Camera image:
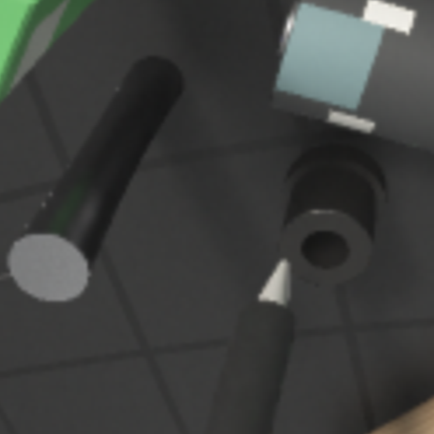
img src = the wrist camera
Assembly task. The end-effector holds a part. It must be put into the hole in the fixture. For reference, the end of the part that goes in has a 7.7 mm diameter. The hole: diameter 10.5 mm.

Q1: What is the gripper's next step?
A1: Swing the part's back end 2° right, pivoting on its tip. Shift the part 8 mm right and 1 mm to the far side. Then guide it straight in.
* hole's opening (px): [325, 249]
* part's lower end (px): [284, 263]
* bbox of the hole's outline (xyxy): [301, 230, 349, 268]
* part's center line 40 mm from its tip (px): [246, 397]
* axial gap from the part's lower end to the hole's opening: 9 mm
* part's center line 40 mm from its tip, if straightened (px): [256, 396]
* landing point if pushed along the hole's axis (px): [289, 238]
